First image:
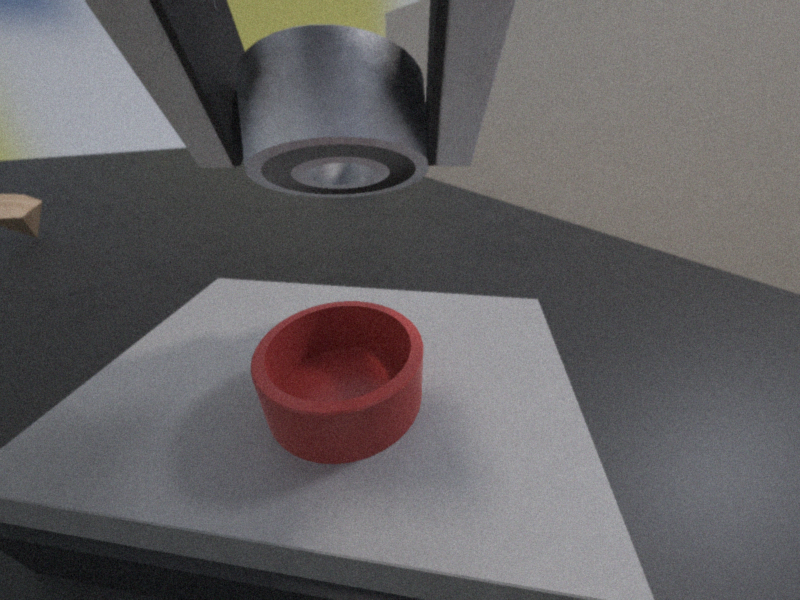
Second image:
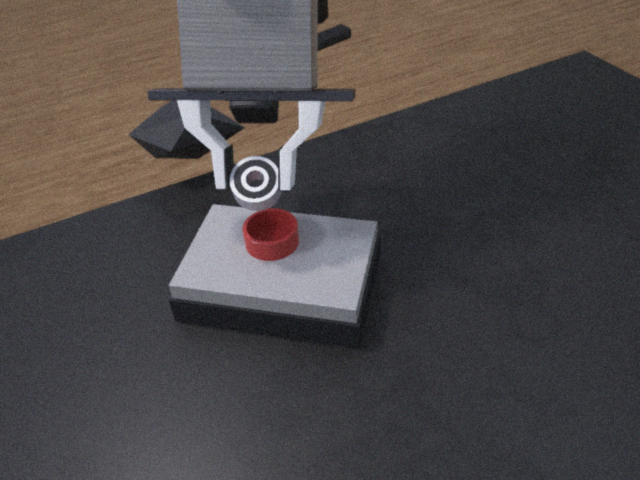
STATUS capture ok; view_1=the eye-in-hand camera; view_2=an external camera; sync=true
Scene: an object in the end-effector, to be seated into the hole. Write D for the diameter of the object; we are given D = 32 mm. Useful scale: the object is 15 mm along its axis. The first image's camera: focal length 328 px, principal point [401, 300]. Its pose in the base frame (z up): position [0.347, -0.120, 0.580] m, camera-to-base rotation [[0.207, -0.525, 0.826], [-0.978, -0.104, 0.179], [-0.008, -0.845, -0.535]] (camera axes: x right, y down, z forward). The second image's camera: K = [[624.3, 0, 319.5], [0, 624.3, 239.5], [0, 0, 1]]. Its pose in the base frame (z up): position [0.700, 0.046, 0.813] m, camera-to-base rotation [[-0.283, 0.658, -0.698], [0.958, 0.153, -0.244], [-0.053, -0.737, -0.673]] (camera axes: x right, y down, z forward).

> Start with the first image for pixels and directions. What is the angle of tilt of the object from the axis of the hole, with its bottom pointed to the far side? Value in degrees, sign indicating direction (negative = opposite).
-28.7
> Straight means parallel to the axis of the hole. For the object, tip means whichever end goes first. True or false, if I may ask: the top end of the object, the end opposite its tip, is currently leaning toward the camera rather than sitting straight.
False
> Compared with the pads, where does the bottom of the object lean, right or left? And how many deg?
right, 4.4 degrees
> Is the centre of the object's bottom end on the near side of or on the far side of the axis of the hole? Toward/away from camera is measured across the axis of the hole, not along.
far side
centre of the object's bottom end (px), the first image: [341, 174]
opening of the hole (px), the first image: [339, 344]
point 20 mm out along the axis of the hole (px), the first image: [328, 266]
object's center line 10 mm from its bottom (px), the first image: [336, 118]
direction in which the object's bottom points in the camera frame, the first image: [0.07, 1.00, 0.07]
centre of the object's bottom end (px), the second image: [257, 188]
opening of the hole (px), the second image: [269, 225]
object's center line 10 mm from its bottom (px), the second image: [255, 181]
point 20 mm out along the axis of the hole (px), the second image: [266, 203]
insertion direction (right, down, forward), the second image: [0.05, 0.74, 0.67]
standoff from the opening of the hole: 36 mm
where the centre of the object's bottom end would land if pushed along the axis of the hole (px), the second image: [263, 229]
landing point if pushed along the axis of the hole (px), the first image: [357, 332]
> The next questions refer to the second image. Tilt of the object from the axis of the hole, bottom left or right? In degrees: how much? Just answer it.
right, 2.8 degrees
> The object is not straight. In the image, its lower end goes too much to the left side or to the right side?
right
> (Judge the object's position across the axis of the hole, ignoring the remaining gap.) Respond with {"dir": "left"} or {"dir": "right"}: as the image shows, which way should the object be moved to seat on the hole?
{"dir": "right"}
